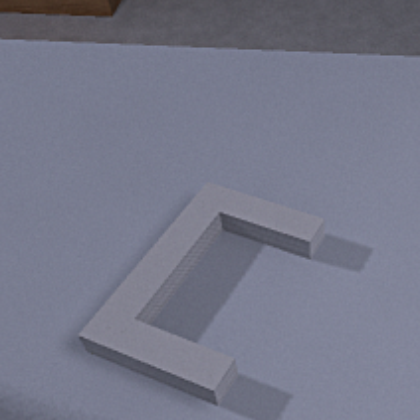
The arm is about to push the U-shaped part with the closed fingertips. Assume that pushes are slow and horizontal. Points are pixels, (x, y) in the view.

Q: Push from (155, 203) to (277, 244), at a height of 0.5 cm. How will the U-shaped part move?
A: It slides, and turns clockwise by about 40° (seen from above).
